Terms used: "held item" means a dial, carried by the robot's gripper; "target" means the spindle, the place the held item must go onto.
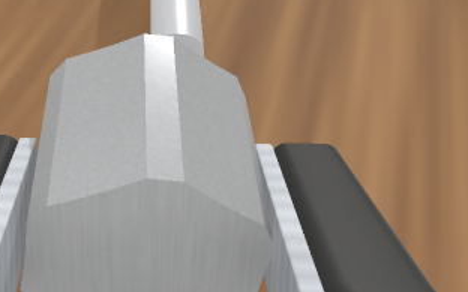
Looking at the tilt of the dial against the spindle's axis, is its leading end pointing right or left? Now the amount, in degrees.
left, 1°

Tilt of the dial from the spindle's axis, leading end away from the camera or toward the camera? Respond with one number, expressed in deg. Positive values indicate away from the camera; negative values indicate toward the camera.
+1

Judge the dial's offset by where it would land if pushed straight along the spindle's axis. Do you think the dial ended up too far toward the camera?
Yes

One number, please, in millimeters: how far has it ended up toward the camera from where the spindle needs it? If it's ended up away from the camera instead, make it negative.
+1 mm
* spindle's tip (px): (177, 54)
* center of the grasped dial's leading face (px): (142, 114)
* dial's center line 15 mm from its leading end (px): (144, 220)
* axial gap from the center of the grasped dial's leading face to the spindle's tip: 12 mm
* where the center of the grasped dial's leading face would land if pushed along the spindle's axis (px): (143, 49)
